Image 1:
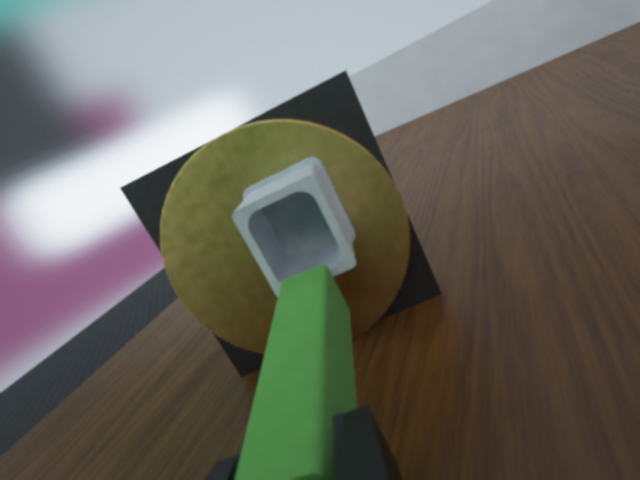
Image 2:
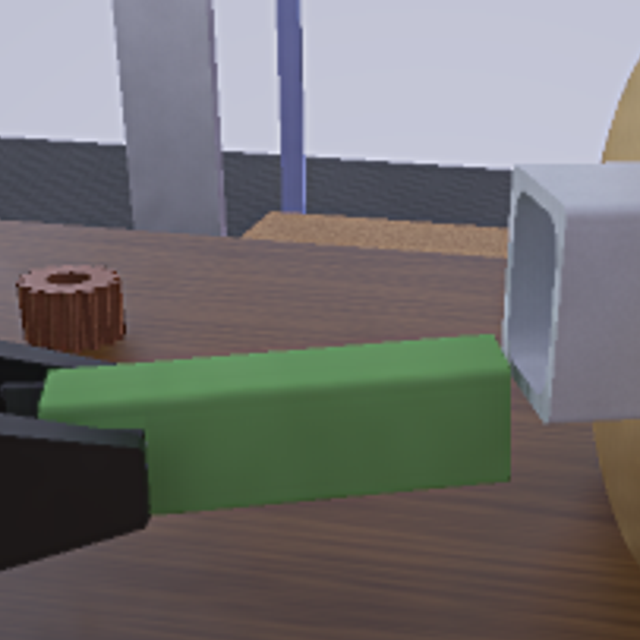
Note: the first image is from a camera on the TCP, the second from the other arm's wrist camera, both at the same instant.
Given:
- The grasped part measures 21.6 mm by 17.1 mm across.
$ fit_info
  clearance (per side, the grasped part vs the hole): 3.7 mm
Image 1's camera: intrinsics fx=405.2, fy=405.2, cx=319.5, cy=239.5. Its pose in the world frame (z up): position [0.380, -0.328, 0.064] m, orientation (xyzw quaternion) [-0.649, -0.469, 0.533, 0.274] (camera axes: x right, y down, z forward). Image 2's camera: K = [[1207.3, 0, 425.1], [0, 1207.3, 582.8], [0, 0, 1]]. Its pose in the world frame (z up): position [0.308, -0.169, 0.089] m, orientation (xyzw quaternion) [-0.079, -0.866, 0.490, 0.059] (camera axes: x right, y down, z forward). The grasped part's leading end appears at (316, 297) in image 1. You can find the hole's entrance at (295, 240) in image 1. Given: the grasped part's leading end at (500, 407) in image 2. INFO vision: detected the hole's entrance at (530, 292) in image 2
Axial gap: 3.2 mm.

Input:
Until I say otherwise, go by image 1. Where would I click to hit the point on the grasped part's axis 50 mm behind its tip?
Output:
(308, 412)
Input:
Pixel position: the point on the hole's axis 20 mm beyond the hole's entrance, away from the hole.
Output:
(290, 262)
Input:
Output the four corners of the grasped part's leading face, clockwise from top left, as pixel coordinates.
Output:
(279, 281), (325, 262), (351, 313), (307, 330)
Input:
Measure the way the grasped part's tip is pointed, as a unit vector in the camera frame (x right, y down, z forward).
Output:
[0.03, -0.39, 0.92]
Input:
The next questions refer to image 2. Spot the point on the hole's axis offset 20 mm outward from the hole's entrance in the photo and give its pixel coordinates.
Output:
(409, 297)
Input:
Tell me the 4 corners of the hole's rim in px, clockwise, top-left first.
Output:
(516, 183), (559, 221), (544, 405), (506, 352)
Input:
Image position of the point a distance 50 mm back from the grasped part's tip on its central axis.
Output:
(208, 433)
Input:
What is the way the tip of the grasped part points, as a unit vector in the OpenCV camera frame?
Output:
[0.99, -0.10, 0.11]
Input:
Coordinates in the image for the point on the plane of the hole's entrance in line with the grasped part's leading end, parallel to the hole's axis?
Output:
(518, 406)
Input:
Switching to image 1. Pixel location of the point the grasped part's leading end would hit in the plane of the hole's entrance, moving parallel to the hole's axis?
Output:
(316, 293)
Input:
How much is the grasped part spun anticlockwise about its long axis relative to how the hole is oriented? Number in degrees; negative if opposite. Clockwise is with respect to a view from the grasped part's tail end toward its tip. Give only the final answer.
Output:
-1.0
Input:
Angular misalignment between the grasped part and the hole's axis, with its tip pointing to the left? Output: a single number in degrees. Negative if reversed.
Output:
-0.6
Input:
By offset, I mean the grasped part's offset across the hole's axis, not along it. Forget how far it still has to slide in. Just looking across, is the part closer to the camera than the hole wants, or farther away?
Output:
farther away
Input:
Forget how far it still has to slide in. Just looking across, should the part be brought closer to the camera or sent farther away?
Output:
closer
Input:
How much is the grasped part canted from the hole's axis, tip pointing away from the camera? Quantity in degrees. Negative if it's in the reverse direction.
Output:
-4.3
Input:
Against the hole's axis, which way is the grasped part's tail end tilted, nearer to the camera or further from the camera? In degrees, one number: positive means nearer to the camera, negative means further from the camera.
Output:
-4.3
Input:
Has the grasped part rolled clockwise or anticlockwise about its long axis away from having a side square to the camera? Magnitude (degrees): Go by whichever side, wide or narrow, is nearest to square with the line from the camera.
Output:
anticlockwise, 28.5°
